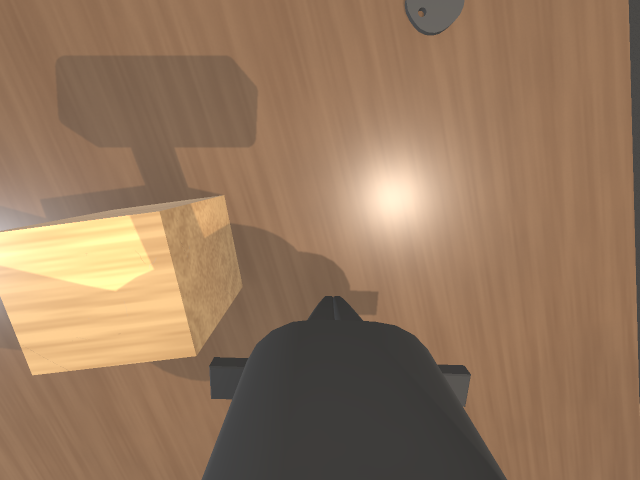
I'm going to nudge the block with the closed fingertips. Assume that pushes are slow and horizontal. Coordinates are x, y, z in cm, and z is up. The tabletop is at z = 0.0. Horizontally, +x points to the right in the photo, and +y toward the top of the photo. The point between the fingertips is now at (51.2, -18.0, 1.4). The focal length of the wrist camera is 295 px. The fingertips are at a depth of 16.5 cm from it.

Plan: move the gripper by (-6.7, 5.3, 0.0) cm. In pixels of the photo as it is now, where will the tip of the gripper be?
(204, 214)

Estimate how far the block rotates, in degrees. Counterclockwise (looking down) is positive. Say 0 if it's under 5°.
22
